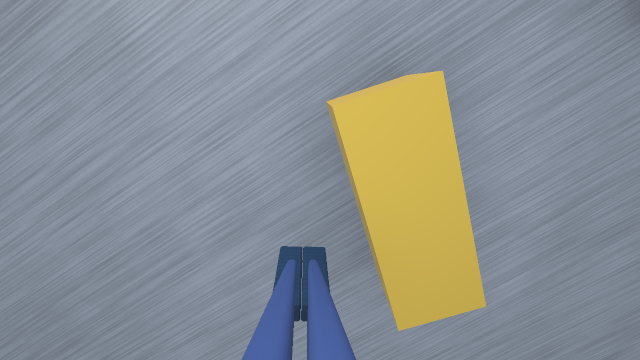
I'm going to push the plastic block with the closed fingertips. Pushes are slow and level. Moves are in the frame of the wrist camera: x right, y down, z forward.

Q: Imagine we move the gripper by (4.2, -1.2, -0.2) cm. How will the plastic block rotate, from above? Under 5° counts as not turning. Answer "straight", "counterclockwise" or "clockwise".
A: counterclockwise

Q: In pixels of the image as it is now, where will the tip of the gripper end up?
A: (395, 227)

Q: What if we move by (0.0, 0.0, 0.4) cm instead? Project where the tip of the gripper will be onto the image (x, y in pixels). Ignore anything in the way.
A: (303, 251)

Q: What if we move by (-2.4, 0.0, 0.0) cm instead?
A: (250, 253)
